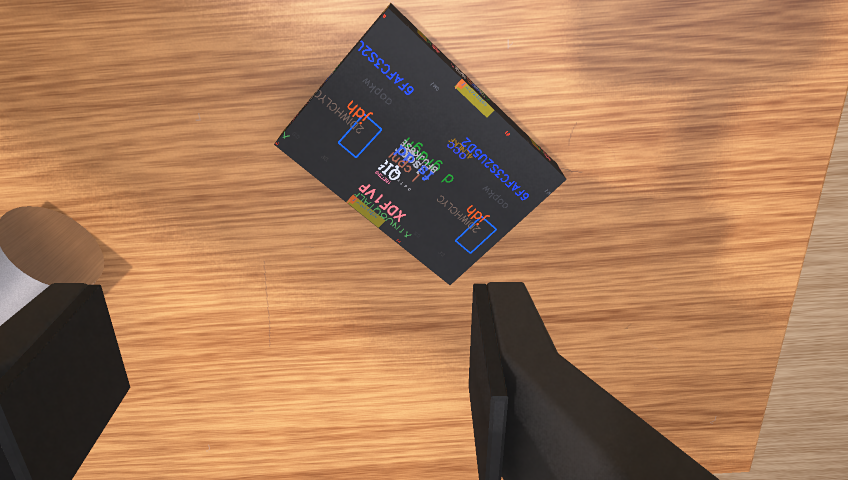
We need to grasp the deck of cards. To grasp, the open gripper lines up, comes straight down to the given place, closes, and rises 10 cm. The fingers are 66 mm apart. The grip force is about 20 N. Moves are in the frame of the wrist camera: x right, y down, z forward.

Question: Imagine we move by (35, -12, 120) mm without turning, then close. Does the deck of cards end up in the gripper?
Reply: No

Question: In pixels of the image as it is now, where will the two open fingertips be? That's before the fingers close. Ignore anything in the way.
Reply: (367, 257) and (536, 256)

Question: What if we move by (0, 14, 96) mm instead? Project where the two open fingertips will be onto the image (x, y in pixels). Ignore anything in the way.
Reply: (259, 331) and (449, 331)

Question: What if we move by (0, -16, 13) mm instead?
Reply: (150, 252) and (465, 251)

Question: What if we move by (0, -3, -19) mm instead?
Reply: (52, 338) and (480, 336)

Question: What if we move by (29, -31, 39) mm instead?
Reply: (310, 189) and (571, 189)

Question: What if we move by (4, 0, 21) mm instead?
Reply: (185, 321) and (481, 320)

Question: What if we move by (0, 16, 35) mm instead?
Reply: (190, 378) and (459, 377)

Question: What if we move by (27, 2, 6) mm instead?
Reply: (270, 343) and (603, 342)
